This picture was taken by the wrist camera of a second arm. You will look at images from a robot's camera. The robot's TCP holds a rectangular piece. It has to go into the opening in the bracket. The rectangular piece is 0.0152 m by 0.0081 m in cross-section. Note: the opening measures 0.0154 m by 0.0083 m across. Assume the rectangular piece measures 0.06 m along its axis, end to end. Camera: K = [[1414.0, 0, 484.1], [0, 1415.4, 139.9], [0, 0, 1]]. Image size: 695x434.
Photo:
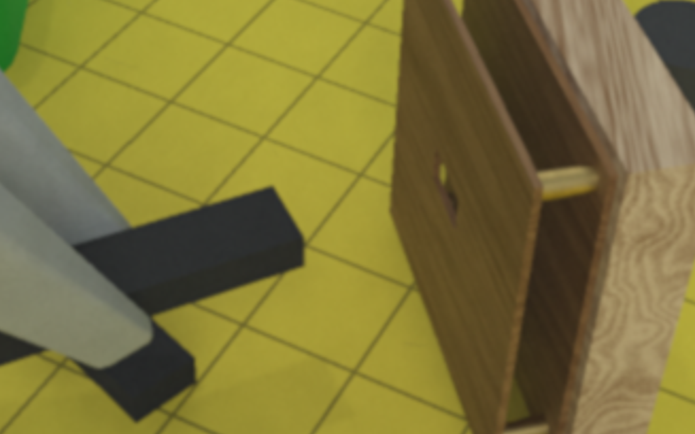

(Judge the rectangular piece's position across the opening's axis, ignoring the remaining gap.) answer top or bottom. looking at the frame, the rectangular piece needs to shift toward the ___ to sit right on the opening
top
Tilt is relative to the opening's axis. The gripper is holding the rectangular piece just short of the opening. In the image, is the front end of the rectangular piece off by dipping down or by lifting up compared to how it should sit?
up
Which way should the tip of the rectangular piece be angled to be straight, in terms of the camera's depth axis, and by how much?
Toward the camera, 7°
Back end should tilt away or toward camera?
away
